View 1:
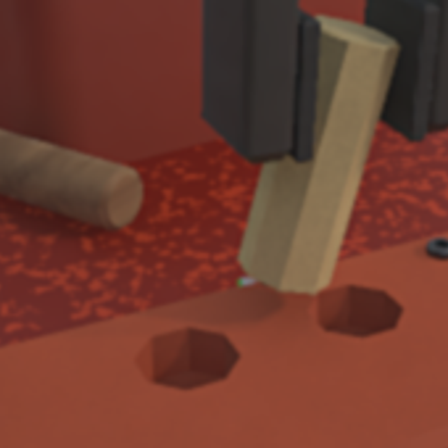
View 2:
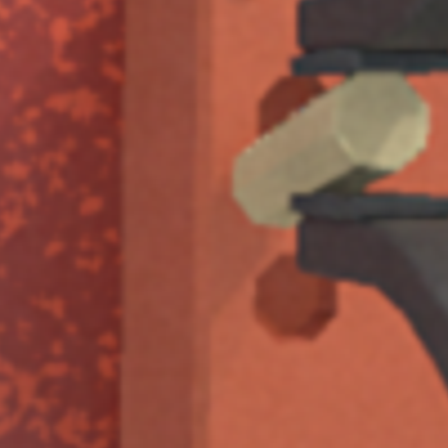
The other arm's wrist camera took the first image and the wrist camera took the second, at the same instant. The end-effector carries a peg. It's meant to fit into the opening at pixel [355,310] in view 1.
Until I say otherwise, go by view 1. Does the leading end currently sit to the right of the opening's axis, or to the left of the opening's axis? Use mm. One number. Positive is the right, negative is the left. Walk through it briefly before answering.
Leading end at (283, 273), opening at (355, 310)
Gap along the axis ≈ 4.2 mm
Pushed straight in, it lands at (282, 305)
Its miss has a component of 73.1 px to the left
Scale that way ≈ 8.56 px/mm
Offset = 73.1 / 8.56 = 8.5 mm
So: -8.5
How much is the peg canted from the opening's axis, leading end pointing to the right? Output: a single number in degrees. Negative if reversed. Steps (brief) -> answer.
Leading end at (283, 273)
20 mm back along its center line: (328, 112)
If it were straight, that would be at (283, 114)
The difference has a component of 44.2 px to the right
At about 9.19 px/mm, that's 44.2 / 9.19 = 4.8 mm
Its rear end leans asin(4.8 / 20) = 14° that way, so its leading end points to the left
So: -14
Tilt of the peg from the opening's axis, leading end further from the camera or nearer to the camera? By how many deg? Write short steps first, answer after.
If it were straight, the peg would be seen about 59° from end-on
It's seen about 67° from end-on
Its rear end leans 67 - 59 = 8° further from the camera, so its leading end points nearer to the camera
So: nearer, 8 degrees
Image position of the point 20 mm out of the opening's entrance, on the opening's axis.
(362, 154)
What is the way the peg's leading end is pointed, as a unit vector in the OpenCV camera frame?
[-0.25, 0.92, 0.29]
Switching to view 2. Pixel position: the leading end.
(273, 183)
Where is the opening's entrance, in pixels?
(298, 120)
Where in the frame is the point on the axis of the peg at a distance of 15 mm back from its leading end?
(324, 152)
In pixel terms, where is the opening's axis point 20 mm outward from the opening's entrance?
(370, 124)
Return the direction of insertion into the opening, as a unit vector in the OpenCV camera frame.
[-0.39, -0.03, 0.92]
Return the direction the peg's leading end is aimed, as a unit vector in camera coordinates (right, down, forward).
[-0.38, 0.25, 0.89]
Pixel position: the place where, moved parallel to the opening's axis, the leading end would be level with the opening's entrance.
(260, 181)
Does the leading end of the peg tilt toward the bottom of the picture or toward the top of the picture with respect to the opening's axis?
down
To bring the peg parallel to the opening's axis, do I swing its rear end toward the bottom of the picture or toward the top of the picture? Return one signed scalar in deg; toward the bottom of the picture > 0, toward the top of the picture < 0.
16
